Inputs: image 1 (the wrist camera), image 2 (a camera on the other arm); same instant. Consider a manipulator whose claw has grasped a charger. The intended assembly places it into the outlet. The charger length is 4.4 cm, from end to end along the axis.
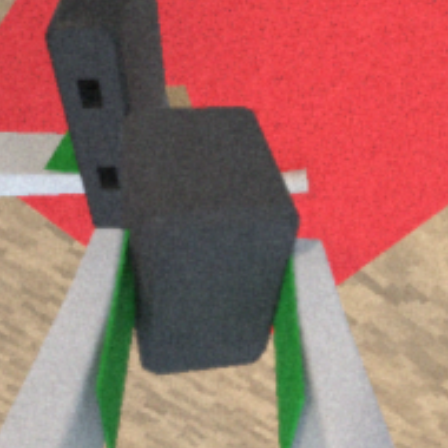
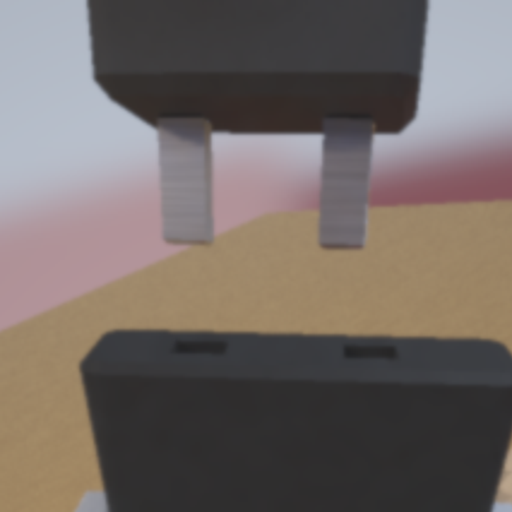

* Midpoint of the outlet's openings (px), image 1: [99, 138]
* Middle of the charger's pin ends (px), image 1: [171, 146]
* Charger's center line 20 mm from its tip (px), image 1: [188, 209]
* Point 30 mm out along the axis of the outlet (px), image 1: [76, 231]
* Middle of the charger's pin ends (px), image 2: [264, 247]
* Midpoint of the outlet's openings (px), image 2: [285, 349]
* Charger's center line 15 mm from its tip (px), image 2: [265, 117]
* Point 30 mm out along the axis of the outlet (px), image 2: [288, 40]
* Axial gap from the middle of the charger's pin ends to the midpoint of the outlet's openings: 8.5 mm
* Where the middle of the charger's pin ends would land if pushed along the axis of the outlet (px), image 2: [264, 310]
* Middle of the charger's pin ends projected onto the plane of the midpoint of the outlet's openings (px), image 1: [174, 123]

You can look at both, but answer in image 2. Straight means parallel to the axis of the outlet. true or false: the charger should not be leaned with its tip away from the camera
false

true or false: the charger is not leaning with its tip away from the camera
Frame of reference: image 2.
true

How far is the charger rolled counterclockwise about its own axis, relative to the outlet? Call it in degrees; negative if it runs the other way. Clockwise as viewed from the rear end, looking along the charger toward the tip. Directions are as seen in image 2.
-7.5

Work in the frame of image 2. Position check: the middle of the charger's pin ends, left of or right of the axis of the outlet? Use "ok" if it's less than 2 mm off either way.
Left

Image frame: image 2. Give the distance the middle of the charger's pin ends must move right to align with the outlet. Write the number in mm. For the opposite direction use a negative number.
2.8

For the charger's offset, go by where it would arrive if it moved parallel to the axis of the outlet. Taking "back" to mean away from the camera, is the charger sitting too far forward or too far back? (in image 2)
too far back

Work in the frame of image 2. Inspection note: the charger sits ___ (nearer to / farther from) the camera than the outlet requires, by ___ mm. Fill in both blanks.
Farther from, 17.2 mm
